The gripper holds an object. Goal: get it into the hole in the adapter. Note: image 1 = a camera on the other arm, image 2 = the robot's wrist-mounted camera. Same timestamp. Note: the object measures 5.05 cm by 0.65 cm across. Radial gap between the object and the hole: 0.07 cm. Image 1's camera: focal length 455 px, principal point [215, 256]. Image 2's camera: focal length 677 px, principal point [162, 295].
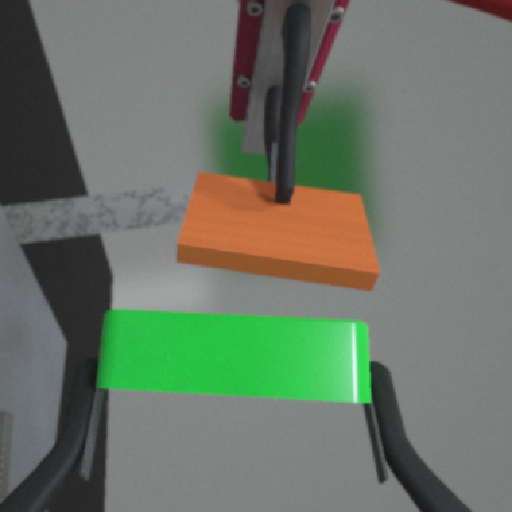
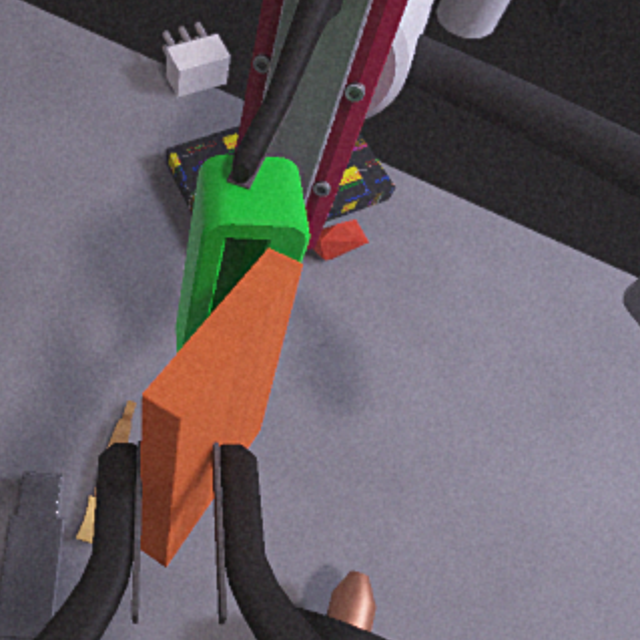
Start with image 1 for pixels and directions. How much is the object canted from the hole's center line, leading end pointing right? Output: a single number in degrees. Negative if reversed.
-2
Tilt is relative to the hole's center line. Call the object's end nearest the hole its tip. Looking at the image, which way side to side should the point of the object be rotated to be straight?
Right
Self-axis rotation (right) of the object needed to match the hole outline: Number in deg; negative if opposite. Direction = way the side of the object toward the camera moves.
-4
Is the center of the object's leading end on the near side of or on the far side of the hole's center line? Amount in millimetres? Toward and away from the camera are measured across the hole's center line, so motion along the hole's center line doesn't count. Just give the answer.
Near side, 4.7 mm
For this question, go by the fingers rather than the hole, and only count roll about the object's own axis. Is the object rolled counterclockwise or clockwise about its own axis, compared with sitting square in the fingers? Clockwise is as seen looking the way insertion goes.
Clockwise
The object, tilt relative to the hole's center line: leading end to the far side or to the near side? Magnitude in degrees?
Near side, 35 degrees
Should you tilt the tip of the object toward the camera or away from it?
away
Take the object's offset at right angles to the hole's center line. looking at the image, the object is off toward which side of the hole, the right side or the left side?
the right side
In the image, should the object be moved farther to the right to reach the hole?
No
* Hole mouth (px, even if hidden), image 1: [236, 321]
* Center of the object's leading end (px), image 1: [275, 267]
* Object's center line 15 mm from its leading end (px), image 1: [276, 232]
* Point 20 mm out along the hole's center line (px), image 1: [239, 246]
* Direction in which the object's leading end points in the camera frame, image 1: [-0.12, 0.62, -0.77]
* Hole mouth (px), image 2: [226, 321]
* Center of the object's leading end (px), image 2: [264, 350]
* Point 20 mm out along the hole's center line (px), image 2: [232, 404]
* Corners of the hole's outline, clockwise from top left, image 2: [226, 239], [267, 241], [227, 383], [195, 382]
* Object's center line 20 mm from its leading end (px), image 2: [210, 422]
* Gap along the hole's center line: 13.2 mm
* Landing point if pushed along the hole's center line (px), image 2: [258, 296]
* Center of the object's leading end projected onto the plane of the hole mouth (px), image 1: [274, 320]
